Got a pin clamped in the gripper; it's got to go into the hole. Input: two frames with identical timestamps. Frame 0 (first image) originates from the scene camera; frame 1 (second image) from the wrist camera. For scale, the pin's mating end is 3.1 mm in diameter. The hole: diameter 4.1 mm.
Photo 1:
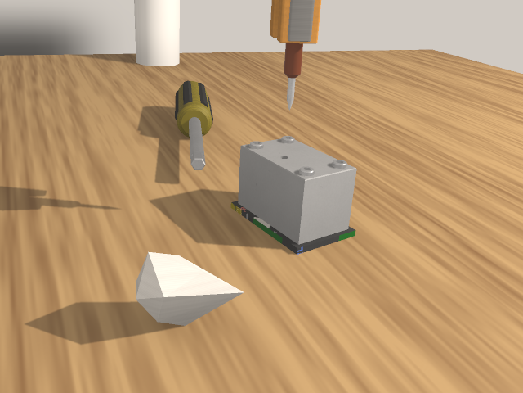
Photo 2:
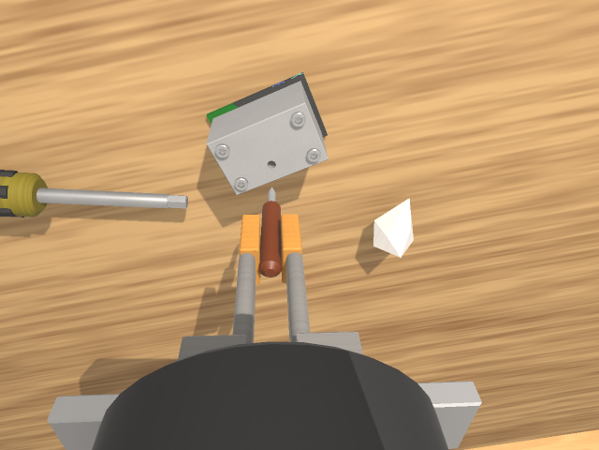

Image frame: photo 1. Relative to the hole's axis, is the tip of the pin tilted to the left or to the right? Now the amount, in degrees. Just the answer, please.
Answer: 0 degrees
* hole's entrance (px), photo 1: (283, 157)
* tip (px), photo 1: (289, 109)
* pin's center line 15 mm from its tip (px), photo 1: (292, 75)
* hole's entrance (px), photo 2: (271, 164)
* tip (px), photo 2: (271, 187)
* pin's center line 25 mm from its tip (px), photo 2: (271, 221)
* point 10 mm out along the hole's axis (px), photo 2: (271, 175)
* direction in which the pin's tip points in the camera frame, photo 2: [-0.04, -0.59, 0.81]
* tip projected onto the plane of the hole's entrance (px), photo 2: (271, 163)
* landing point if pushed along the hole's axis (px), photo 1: (285, 157)
